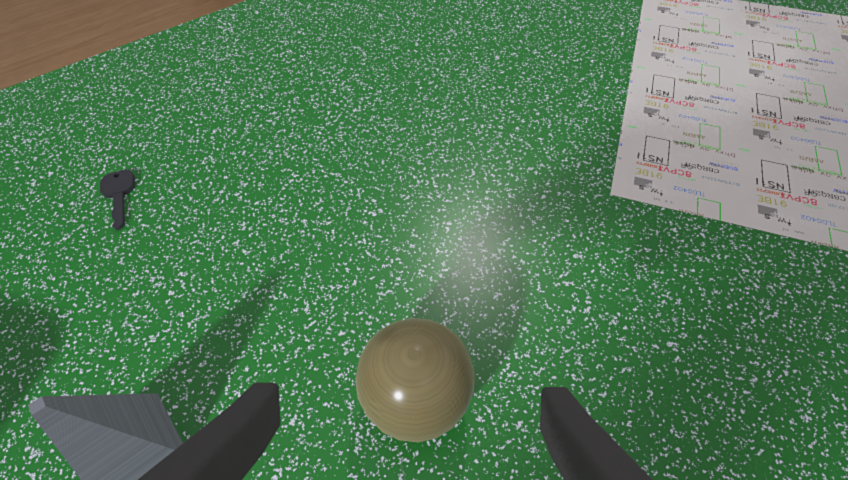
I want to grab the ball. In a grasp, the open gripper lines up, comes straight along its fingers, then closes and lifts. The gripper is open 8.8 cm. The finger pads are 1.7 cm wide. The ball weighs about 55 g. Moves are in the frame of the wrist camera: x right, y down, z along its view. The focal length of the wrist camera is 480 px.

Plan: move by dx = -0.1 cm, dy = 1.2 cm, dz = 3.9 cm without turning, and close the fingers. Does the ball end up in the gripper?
No.

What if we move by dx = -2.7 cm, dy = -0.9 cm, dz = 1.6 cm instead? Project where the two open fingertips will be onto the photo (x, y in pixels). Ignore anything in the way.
(220, 365) and (456, 368)

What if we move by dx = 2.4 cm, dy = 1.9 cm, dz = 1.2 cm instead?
(355, 444) and (599, 449)

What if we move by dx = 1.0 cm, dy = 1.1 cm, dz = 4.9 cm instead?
(336, 391) and (536, 394)

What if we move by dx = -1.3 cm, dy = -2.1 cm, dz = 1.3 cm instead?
(255, 335) and (495, 338)
